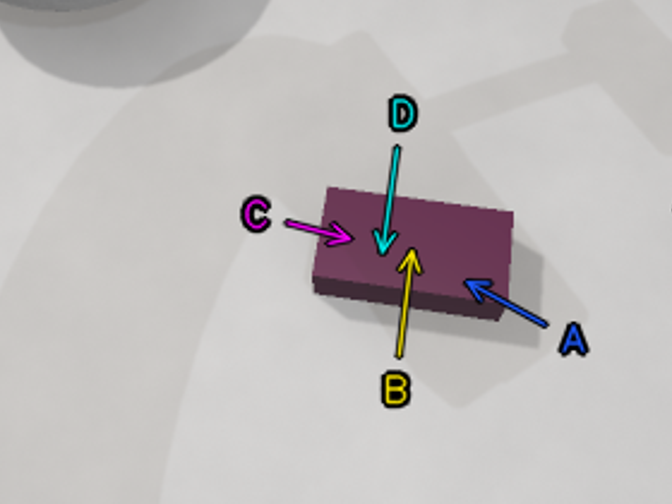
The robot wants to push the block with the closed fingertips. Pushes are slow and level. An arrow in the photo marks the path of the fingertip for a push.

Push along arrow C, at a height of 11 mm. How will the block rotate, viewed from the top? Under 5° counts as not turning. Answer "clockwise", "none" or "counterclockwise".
none
